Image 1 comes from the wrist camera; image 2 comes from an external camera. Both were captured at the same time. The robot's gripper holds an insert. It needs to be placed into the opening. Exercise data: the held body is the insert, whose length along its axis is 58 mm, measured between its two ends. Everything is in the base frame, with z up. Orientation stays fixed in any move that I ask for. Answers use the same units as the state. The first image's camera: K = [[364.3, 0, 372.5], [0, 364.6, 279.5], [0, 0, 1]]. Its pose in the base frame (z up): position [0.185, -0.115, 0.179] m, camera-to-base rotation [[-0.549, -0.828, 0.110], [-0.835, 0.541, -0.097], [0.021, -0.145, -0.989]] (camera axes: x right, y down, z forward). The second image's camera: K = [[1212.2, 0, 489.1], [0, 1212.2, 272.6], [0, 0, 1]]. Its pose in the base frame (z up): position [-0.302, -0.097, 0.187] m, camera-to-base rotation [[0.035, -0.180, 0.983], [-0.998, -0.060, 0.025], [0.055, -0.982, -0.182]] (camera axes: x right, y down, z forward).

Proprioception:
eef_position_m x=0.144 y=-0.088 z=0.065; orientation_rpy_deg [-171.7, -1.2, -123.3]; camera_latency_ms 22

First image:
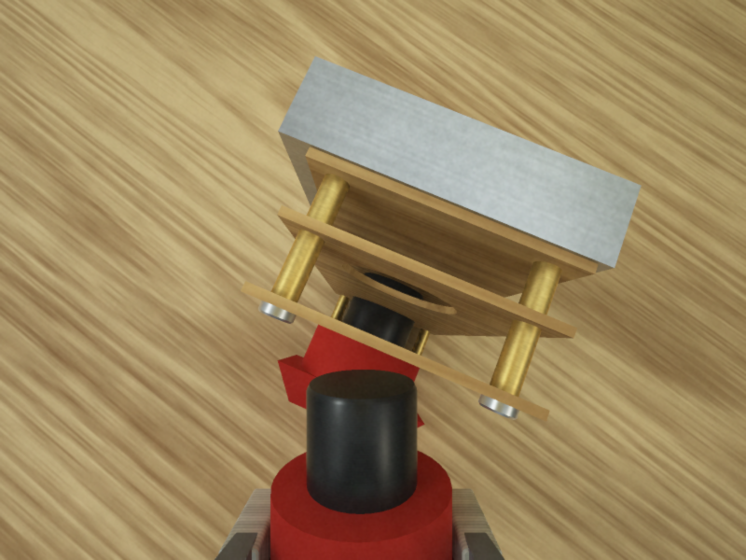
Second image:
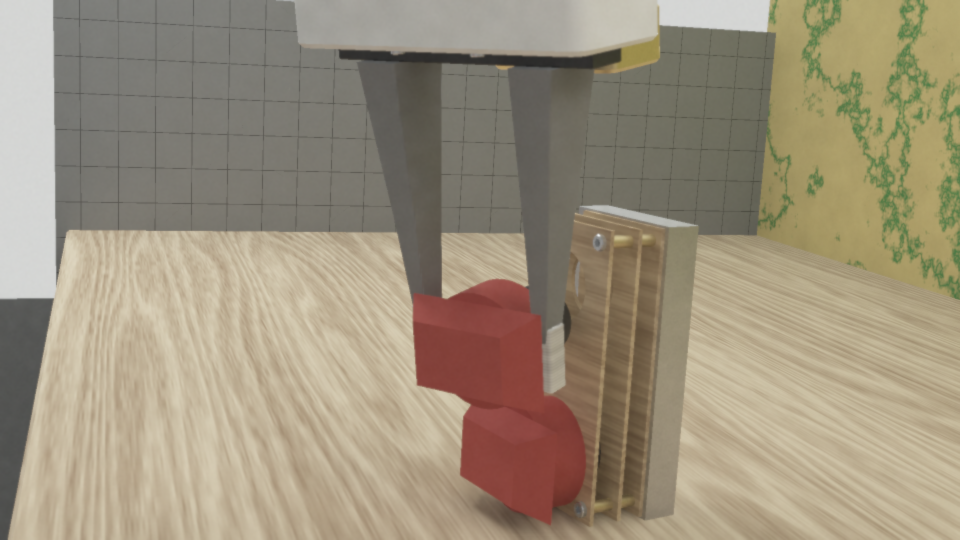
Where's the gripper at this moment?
x=0.144 y=-0.088 z=0.065
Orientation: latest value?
[-171.7, -1.2, -123.3]
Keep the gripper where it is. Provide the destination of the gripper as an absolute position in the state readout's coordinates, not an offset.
x=0.144 y=-0.088 z=0.065
